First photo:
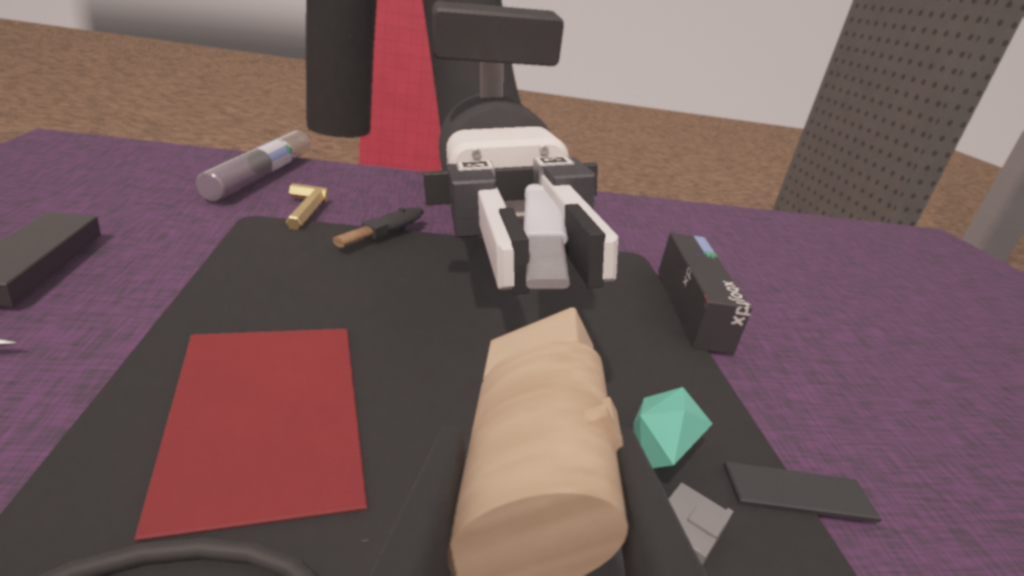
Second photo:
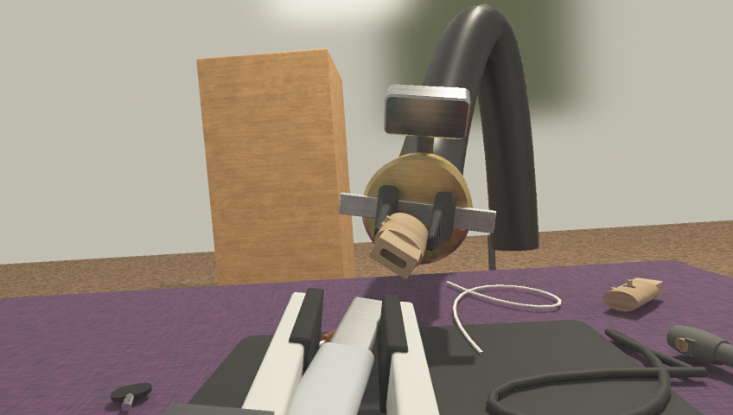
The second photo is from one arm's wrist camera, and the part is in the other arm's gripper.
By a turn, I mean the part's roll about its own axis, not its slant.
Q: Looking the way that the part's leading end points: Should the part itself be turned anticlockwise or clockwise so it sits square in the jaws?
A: Clockwise
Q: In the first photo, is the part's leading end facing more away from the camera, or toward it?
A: Away
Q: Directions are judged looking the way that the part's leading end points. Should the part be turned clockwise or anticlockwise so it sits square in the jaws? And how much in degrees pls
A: 25° clockwise
